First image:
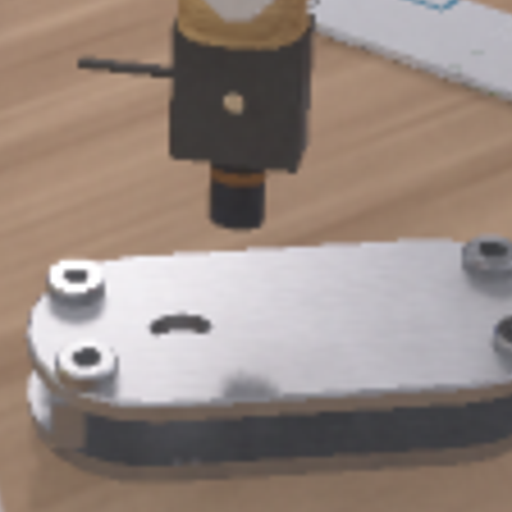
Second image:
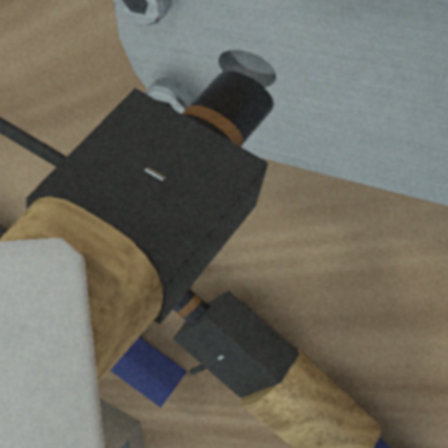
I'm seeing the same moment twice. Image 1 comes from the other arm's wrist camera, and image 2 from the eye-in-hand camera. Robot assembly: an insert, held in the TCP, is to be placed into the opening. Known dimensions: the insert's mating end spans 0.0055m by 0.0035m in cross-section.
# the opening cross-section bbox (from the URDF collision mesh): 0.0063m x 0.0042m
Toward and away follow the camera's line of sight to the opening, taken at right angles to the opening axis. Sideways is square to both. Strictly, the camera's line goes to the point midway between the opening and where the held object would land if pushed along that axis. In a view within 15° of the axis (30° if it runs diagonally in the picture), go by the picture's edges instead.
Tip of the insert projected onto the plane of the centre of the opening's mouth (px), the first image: x=232, y=290
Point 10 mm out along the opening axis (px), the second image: x=190, y=136
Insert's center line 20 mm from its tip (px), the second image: x=105, y=248
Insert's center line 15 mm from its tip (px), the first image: x=241, y=84
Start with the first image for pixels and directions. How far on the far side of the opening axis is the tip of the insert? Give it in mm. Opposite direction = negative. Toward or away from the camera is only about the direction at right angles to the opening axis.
6
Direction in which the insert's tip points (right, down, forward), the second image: [0.57, -0.66, 0.49]
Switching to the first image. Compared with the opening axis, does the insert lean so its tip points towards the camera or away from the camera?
Towards
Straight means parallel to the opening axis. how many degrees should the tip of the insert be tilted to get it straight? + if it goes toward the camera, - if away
-3°
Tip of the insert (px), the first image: x=236, y=221
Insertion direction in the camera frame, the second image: [0.56, -0.69, 0.45]
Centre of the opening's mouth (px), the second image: x=246, y=69
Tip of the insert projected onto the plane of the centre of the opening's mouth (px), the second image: x=296, y=30
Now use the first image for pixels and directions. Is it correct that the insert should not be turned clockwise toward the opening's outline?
Yes
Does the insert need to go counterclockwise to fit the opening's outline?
Yes
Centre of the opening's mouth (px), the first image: x=179, y=327
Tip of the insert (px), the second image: x=246, y=90
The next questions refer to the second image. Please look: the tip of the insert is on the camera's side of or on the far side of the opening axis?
Camera's side
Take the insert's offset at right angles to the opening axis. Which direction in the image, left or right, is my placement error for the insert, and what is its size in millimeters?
Right, 1 mm
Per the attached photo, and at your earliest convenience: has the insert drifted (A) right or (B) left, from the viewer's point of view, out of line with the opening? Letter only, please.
A
